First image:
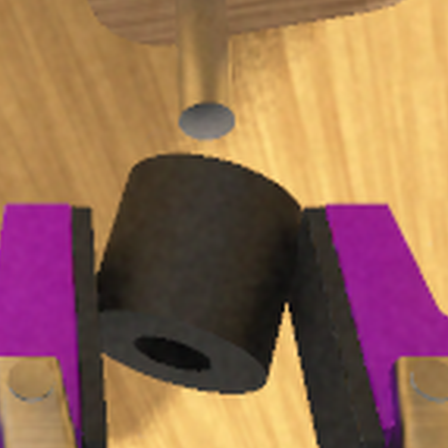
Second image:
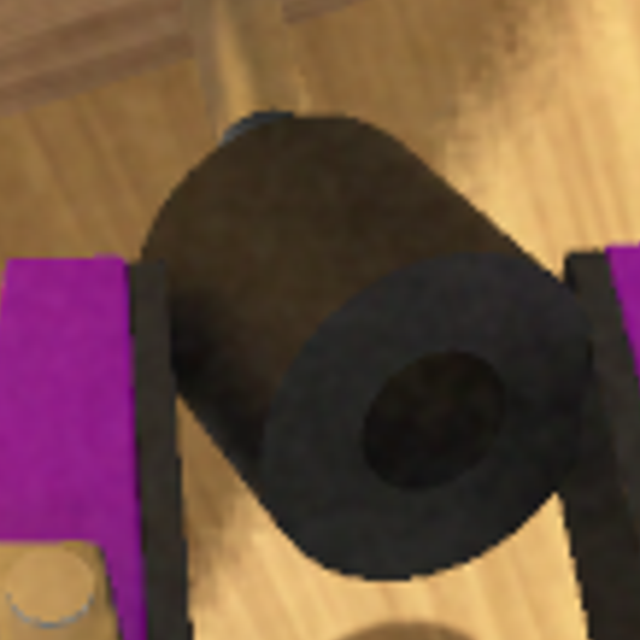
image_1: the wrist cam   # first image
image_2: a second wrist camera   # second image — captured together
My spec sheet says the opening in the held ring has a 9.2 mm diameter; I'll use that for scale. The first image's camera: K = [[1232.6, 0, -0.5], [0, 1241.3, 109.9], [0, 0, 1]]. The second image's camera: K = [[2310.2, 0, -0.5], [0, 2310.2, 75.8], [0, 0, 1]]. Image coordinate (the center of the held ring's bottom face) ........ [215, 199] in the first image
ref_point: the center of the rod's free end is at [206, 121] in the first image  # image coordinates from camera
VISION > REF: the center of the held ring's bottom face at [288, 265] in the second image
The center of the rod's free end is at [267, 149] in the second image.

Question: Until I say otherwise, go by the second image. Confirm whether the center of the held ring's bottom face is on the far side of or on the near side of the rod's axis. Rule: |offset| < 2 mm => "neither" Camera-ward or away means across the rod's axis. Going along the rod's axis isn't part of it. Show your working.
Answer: The second image: leading end at [288, 265], rod at [267, 149]
The first image: leading end at [215, 199], rod at [206, 121]
Let g be the gap along the axis, d the offset away from the second image's camera, and s the offset to the right in the second image
s ≈ -0.5 mm
In the second image it looks 7.6 mm out along the axis: 0.67 g + 0.74 d = 7.6
In the first image it looks 9.4 mm out along the axis: 0.74 g - 0.68 d + 0.04 s = 9.4
Solving: g = 12.1 mm, d = -0.7 mm
=> neither
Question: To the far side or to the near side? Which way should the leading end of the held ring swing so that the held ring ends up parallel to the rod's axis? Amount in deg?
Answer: Near side, 11 degrees
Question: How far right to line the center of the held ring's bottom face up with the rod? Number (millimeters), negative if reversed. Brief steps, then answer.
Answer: Leading end at [288, 265], rod at [267, 149]
Gap along the axis ≈ 12.2 mm
Pushed straight on, it lands at [258, 144]
Its miss has a component of 7.2 px left
Scale that way ≈ 14.49 px/mm
Offset = 7.2 / 14.49 = 0.5 mm
=> 0.5
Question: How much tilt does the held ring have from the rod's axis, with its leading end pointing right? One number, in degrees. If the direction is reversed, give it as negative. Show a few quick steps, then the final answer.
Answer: Leading end at [288, 265]
20 mm back along its center line: [433, 420]
If it were straight, that would be at [345, 500]
The difference has a component of 104.0 px right
At about 17.36 px/mm, that's 104.0 / 17.36 = 6.0 mm
Its tail end leans asin(6.0 / 20) = 17° that way, so its leading end points left
=> -17
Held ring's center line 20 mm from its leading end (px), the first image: [172, 353]
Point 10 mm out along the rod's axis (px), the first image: [210, 182]
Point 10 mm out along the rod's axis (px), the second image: [291, 247]
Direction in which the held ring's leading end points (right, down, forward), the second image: [-0.31, -0.38, 0.87]
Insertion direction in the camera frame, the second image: [-0.07, -0.62, 0.78]
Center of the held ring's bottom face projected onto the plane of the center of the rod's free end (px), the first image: [211, 124]
